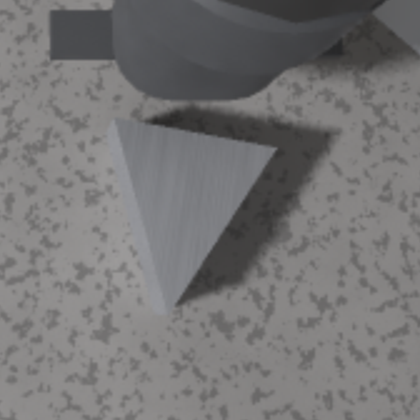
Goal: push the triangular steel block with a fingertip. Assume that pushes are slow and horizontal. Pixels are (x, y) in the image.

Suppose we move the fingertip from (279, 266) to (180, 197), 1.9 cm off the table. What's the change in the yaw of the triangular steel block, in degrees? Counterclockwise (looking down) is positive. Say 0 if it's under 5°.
0
